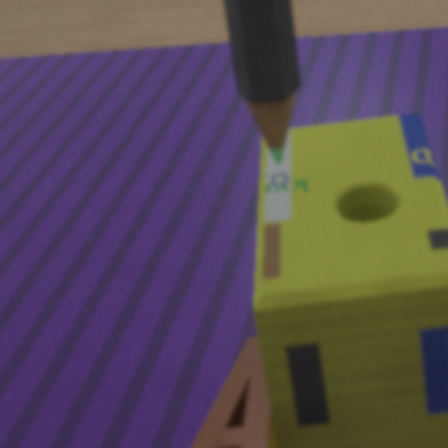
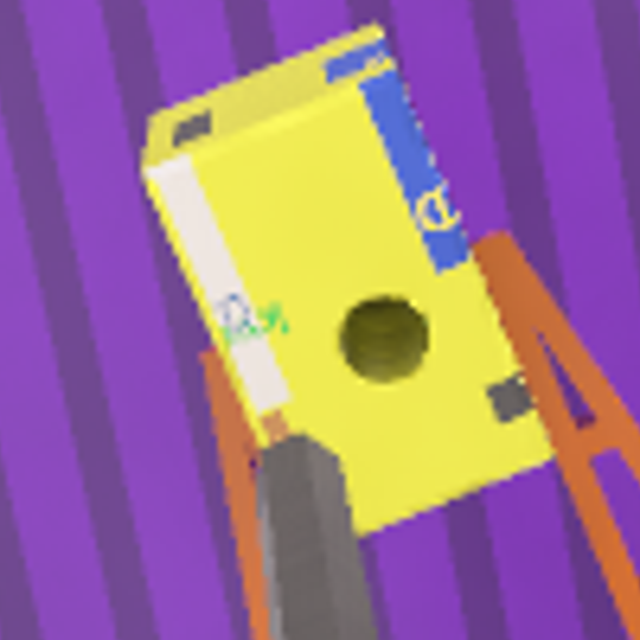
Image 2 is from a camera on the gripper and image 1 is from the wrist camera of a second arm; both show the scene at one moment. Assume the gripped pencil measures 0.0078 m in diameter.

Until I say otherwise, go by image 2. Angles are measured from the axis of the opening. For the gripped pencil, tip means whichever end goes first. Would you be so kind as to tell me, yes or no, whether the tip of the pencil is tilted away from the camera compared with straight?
No
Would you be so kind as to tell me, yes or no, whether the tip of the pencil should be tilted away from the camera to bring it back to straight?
Yes
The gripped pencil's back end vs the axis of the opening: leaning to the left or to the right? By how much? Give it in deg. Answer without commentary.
2° right
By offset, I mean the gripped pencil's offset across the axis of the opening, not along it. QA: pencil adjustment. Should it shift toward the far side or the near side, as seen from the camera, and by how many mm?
Near side, 4.9 mm
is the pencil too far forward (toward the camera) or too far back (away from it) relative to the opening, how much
too far back, 4.9 mm
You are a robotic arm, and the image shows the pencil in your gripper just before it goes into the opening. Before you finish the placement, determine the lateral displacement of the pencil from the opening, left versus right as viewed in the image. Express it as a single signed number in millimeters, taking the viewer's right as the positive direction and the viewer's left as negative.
-9.4 mm
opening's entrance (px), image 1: [366, 201]
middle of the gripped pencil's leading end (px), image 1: [278, 162]
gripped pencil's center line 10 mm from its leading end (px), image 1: [269, 91]
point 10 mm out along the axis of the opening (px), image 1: [359, 134]
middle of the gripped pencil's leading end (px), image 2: [291, 434]
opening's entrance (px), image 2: [384, 340]
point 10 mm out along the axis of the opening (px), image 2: [391, 371]
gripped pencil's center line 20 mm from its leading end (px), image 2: [304, 516]
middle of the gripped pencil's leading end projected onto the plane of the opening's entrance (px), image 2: [289, 405]
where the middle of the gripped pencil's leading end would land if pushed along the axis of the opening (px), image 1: [287, 221]
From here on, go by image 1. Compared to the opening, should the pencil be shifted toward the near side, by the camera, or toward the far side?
Toward the far side, 1.9 mm.
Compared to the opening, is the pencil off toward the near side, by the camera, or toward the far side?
Toward the near side, 1.9 mm.
